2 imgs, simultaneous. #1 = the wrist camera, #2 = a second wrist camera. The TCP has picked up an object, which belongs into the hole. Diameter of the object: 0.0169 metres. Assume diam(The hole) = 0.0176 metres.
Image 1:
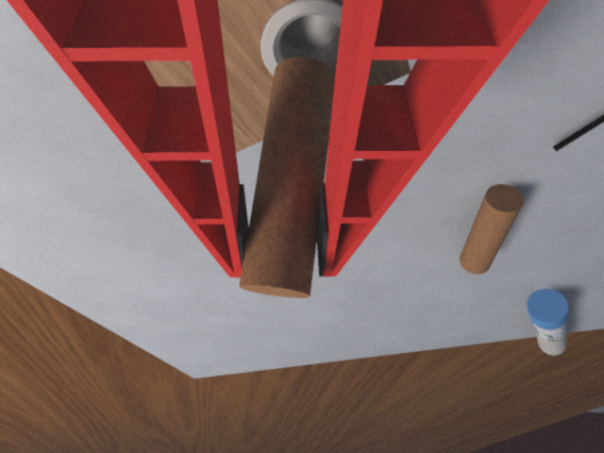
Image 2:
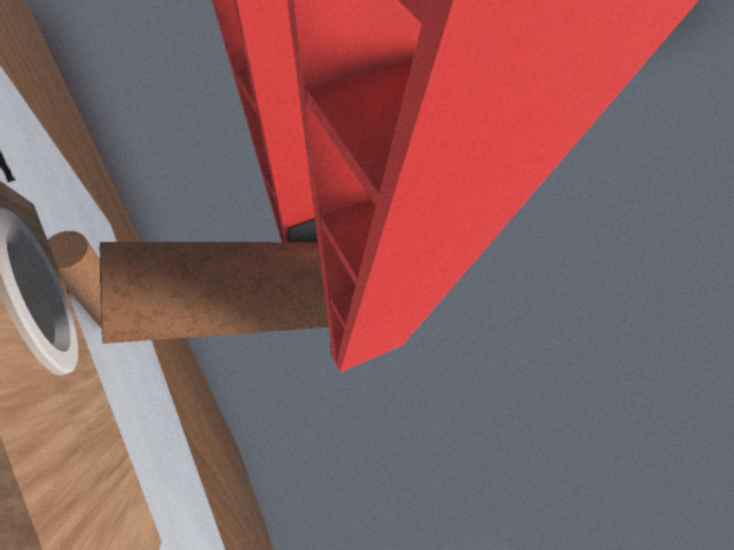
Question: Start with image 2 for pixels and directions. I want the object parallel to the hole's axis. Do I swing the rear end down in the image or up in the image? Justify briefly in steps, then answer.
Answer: Tip at (101, 292)
30 mm back along its center line: (275, 286)
If it were straight, that would be at (271, 233)
The difference has a component of 53.2 px down in the image
At about 5.42 px/mm, that's 53.2 / 5.42 = 9.8 mm
Its rear end leans asin(9.8 / 30) = 19° that way, so its tip points up in the image
Final answer: Up

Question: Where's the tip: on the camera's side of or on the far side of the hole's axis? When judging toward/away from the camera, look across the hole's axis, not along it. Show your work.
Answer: Image 2: tip at (101, 292), hole at (41, 290)
Image 1: tip at (305, 77), hole at (311, 49)
Let g be the gap along the axis, d the offset away from image 2's camera, and s the offset downward in image 2
s ≈ 3.5 mm
In image 2 it looks 7.9 mm out along the axis: 0.97 g + 0.24 d = 7.9
In image 1 it looks 6.8 mm out along the axis: 0.55 g + 0.69 d + 0.47 s = 6.8
Solving: g = 7.8 mm, d = 1.2 mm
Final answer: Far side

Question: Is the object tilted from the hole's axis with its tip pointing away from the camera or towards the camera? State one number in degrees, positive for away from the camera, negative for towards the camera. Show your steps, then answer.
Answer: If it were straight, the object would be seen about 81° from end-on
It's seen about 91° from end-on
Its rear end leans 91 - 81 = 10° away from the camera, so its tip points towards the camera
Final answer: -10
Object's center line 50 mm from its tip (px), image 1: (279, 256)
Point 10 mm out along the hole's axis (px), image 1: (313, 71)
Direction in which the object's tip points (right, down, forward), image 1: [0.13, -0.95, 0.27]
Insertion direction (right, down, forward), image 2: [-0.90, 0.35, -0.25]
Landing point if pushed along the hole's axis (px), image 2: (51, 309)
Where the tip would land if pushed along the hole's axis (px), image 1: (304, 59)
